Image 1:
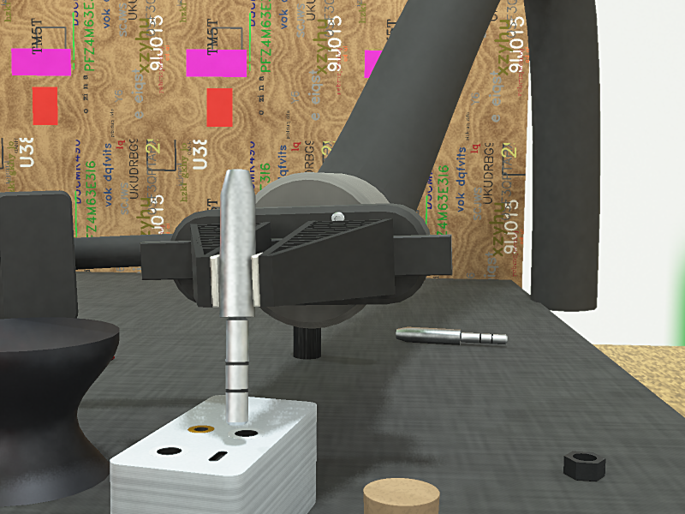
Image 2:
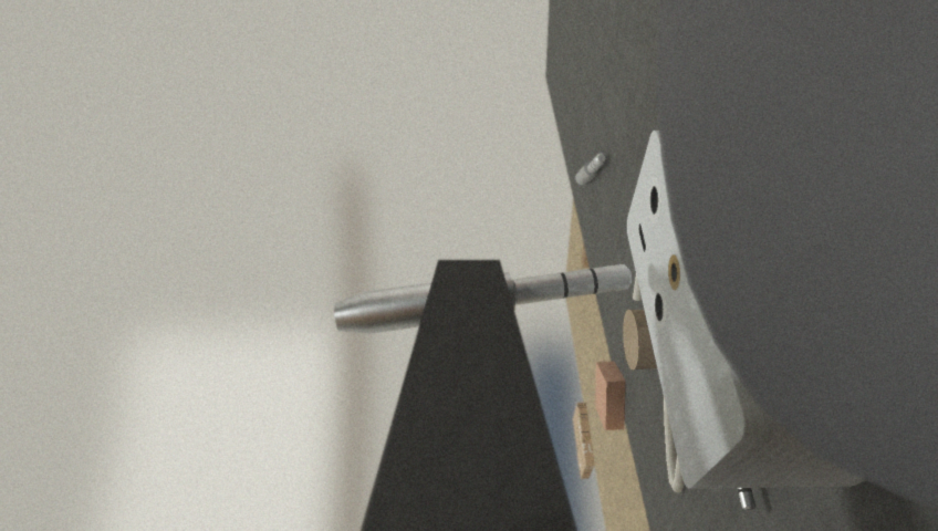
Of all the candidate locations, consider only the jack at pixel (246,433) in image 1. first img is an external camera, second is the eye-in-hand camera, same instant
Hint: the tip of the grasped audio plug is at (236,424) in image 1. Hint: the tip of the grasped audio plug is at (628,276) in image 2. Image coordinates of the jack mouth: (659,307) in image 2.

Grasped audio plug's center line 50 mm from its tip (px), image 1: (237,246)
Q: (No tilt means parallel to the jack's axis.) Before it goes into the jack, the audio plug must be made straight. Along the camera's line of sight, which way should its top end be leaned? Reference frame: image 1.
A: Toward the camera
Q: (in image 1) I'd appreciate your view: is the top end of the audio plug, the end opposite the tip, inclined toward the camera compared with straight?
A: No
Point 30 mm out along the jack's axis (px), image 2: (532,310)
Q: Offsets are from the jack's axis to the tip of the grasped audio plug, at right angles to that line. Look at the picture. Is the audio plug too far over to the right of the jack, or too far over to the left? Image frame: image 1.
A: left
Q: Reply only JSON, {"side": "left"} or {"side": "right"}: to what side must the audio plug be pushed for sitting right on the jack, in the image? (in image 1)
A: {"side": "right"}
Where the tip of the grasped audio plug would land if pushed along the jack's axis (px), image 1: (236,443)
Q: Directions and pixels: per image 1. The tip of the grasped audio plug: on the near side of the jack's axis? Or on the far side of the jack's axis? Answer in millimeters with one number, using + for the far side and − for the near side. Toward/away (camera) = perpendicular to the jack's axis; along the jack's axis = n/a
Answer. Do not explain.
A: -9.4
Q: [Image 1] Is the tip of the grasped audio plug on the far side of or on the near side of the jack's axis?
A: Near side
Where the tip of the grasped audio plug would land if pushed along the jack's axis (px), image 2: (650,275)
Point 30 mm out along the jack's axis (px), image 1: (246,331)
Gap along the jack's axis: 5.4 mm
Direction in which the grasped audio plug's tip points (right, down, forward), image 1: [0.01, 1.00, -0.10]
